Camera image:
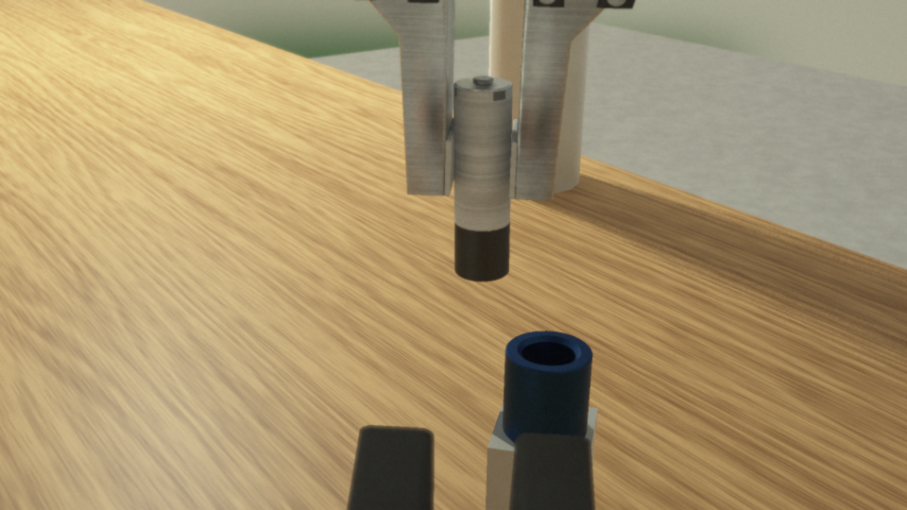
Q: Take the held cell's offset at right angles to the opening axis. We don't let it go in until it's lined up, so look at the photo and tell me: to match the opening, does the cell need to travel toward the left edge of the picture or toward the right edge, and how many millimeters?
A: Toward the right edge, 19 mm

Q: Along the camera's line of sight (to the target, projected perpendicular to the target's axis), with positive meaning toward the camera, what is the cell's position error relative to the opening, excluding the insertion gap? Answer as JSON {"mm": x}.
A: {"mm": 4}
